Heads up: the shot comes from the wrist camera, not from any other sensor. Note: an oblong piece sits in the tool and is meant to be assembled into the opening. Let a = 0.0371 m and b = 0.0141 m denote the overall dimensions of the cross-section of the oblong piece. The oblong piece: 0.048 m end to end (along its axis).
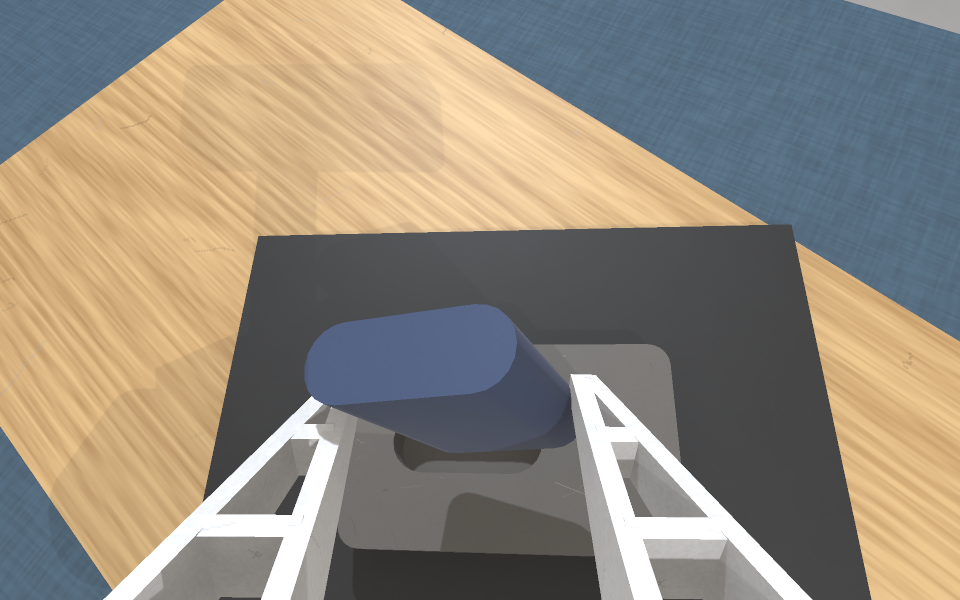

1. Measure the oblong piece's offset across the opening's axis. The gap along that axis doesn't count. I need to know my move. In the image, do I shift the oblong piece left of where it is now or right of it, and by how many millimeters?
Left of it, 10.9 mm
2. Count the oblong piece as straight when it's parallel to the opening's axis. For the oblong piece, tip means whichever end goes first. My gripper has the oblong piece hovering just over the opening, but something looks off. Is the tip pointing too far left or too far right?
Too far right.
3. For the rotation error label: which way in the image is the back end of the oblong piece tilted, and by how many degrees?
Left, 16°
